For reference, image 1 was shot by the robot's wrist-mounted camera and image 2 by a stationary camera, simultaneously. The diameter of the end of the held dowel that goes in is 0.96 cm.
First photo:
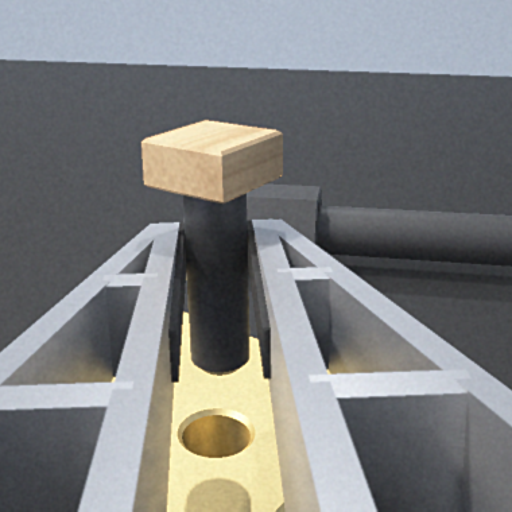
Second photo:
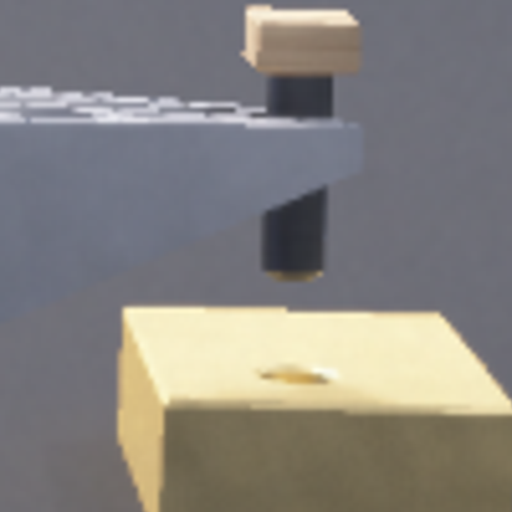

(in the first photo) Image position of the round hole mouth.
(216, 431)
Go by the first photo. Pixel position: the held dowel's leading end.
(220, 364)
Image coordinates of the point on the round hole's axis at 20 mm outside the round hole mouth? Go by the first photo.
(214, 326)
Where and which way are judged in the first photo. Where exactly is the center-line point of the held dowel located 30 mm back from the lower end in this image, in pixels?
(214, 187)
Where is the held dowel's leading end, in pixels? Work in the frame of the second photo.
(291, 278)
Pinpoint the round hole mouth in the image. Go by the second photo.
(297, 374)
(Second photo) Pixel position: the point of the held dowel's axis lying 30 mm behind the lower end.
(300, 73)
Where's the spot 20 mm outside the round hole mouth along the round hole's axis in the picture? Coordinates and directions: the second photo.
(304, 241)
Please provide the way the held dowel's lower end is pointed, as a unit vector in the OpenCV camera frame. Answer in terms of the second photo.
[-0.04, 0.95, 0.31]
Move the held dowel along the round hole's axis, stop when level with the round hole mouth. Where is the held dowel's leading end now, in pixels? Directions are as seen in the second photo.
(286, 377)
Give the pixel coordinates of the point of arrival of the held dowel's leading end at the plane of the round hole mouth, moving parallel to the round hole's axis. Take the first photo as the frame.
(222, 444)
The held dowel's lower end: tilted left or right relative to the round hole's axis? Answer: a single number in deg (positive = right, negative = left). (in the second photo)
1
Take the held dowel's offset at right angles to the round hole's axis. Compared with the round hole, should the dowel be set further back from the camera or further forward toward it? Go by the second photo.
Further back
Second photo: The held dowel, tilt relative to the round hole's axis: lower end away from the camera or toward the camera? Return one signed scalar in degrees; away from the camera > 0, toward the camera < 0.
-1
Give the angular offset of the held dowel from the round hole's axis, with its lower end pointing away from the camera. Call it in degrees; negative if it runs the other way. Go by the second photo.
-1
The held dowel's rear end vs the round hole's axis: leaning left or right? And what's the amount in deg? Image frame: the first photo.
left, 1°
